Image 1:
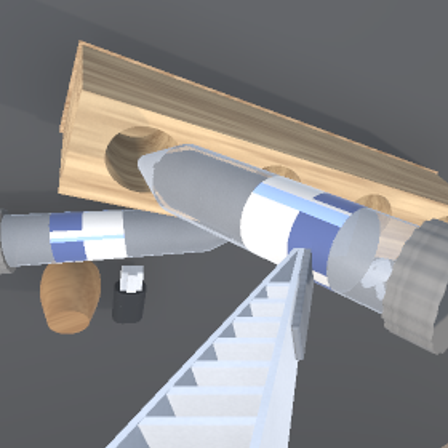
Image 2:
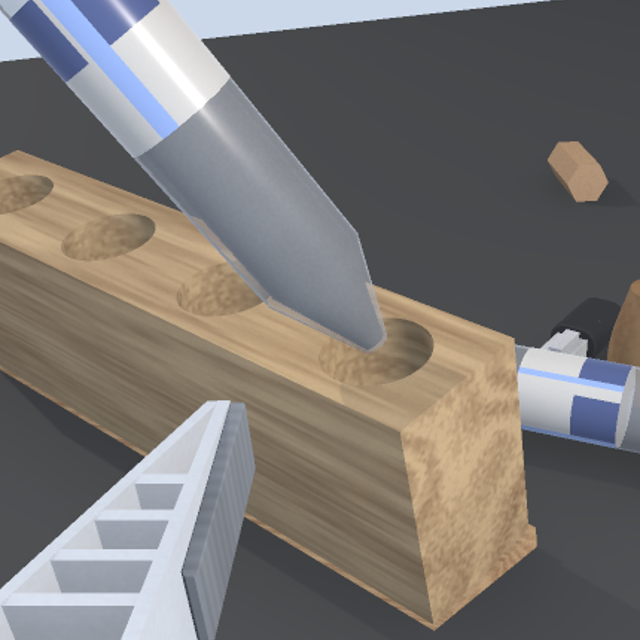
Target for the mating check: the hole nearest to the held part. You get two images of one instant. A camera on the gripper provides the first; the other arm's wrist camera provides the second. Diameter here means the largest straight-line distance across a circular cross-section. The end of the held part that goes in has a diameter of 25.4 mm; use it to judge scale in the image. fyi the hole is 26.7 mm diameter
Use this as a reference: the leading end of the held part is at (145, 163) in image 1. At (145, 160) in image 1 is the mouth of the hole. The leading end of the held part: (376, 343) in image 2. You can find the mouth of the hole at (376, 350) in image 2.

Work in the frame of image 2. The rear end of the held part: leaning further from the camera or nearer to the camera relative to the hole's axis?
further
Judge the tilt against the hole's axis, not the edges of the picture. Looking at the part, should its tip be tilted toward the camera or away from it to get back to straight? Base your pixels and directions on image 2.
away
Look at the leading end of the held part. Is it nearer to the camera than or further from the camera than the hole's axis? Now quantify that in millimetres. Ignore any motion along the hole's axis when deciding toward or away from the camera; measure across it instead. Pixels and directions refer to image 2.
0.0 mm
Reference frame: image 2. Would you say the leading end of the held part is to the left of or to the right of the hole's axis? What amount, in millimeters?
right, 0.3 mm
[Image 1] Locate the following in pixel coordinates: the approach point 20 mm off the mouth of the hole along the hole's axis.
(151, 184)
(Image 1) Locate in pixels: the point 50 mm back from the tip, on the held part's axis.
(240, 202)
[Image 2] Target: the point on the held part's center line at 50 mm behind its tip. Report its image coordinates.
(228, 171)
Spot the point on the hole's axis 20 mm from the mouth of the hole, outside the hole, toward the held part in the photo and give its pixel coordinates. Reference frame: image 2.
(362, 275)
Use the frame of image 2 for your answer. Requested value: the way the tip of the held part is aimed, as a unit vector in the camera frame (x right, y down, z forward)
[0.58, 0.68, 0.45]
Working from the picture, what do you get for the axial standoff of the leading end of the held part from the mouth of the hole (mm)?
1.7 mm
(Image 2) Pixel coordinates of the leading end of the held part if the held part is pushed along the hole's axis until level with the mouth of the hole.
(377, 349)
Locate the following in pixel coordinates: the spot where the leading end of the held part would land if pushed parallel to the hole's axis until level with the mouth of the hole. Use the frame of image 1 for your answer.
(145, 161)
